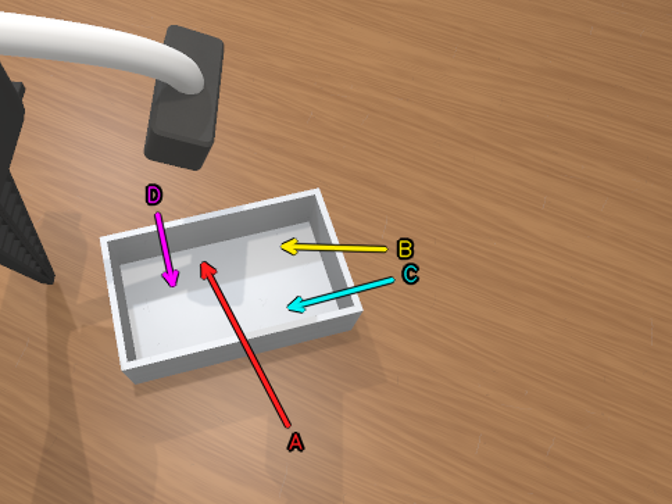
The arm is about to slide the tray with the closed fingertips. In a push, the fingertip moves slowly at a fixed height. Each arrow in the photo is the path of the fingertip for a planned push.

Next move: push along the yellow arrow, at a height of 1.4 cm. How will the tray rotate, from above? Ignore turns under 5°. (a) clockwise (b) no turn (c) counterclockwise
c
